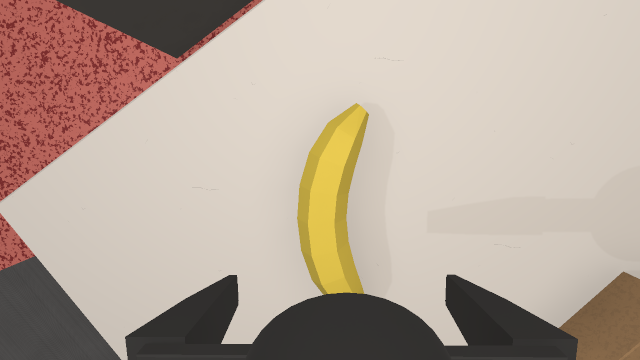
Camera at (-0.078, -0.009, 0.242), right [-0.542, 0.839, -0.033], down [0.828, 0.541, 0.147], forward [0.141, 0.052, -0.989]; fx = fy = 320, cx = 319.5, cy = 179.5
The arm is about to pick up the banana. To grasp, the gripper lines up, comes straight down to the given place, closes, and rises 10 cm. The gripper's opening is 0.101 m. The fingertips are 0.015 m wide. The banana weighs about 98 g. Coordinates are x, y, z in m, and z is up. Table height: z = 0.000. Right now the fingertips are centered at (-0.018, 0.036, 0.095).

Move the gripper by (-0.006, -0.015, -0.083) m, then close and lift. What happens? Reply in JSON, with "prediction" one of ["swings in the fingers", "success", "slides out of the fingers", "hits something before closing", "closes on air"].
{"prediction": "success"}
